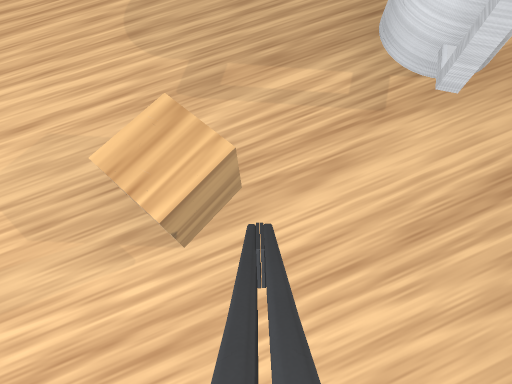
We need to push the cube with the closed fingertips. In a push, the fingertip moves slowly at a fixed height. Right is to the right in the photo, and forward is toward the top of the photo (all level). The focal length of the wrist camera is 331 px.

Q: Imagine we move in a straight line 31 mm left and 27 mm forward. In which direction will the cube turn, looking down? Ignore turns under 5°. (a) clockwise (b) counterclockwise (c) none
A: c

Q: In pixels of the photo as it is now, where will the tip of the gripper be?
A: [188, 177]
